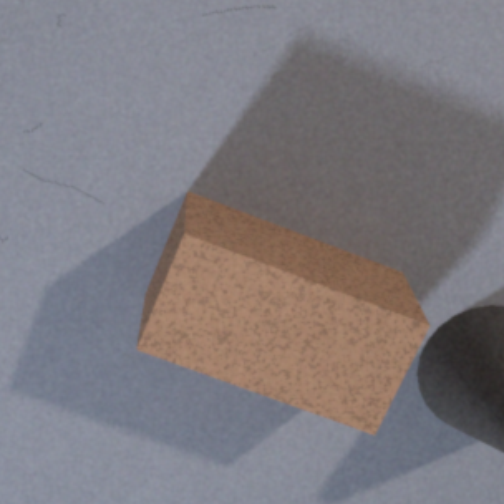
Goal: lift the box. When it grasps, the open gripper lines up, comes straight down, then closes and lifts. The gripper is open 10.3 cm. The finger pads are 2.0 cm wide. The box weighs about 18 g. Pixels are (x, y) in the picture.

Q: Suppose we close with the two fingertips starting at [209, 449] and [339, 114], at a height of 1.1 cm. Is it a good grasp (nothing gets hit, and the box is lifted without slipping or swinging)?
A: Yes.
